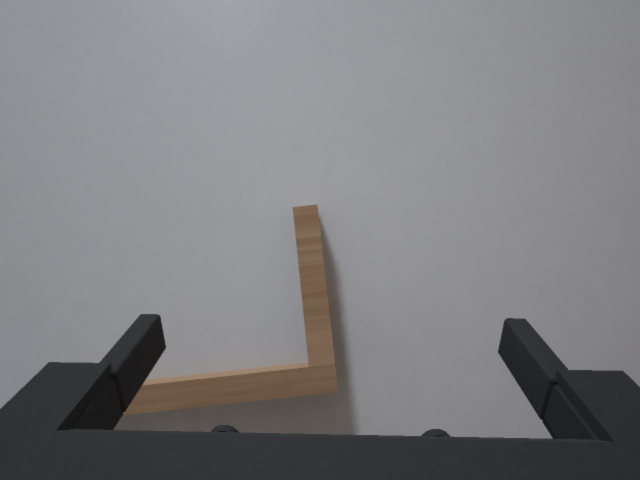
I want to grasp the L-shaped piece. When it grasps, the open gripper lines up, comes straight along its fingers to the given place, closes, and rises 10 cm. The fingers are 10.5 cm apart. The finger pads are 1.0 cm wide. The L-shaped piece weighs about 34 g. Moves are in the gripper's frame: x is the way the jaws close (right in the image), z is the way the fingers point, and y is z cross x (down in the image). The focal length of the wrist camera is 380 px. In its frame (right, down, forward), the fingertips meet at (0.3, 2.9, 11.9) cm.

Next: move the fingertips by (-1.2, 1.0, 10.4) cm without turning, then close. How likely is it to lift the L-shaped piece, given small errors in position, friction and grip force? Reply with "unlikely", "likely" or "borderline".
likely

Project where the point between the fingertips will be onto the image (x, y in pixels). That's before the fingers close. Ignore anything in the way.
(310, 240)

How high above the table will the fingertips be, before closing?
1.0 cm

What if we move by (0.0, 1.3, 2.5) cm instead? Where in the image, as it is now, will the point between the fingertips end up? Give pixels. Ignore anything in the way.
(330, 324)
